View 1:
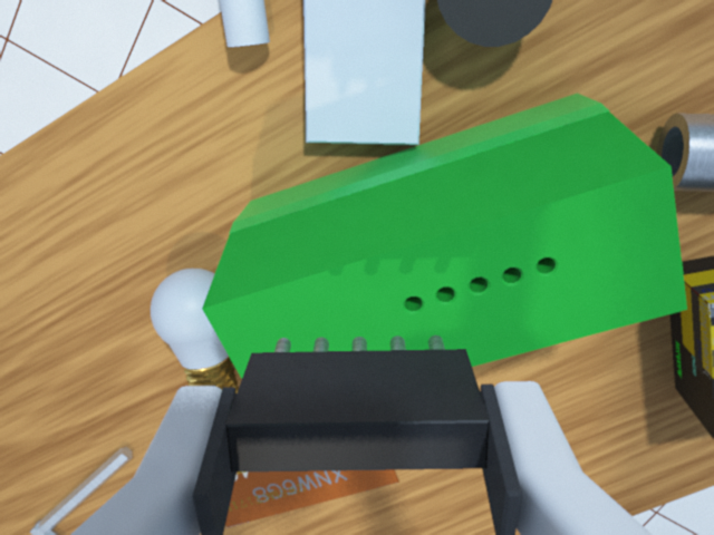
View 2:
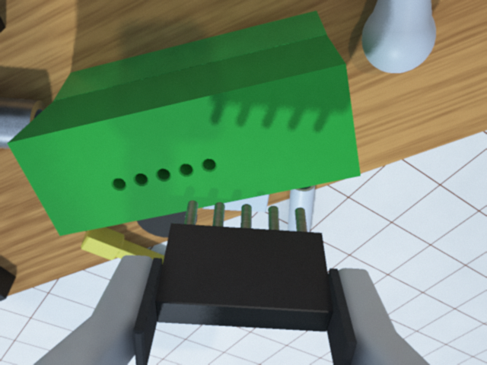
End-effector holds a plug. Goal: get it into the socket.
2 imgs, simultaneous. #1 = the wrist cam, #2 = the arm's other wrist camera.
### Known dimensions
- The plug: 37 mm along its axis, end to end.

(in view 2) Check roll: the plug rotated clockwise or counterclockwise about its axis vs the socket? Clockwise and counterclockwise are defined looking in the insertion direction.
Clockwise
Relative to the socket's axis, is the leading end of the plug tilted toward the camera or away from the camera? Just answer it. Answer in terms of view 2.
Toward
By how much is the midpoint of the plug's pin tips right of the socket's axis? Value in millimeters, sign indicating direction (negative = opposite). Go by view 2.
27.6
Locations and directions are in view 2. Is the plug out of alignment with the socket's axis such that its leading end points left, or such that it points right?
Left
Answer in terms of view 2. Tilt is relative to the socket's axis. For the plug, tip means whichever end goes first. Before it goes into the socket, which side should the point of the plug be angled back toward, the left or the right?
It should be angled back toward the right.
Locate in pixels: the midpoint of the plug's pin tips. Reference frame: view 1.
(359,343)
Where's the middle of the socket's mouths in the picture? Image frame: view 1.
(478,286)
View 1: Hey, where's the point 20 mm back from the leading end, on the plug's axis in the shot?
(358,392)
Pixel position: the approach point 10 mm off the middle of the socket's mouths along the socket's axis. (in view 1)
(486,310)
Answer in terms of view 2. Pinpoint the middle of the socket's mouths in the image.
(163,174)
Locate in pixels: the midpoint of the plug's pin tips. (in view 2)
(246,207)
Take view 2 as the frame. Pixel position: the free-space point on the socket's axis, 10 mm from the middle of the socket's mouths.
(157,190)
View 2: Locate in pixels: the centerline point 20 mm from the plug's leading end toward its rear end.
(245,260)
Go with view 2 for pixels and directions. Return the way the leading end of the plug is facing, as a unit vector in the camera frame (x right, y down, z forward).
[0.02, -0.66, 0.75]
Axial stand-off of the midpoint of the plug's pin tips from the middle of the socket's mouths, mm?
18.8 mm
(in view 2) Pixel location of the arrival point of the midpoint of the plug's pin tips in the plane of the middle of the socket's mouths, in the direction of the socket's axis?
(247,176)
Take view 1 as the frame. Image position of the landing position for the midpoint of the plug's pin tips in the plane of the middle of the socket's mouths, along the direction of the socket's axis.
(359,294)
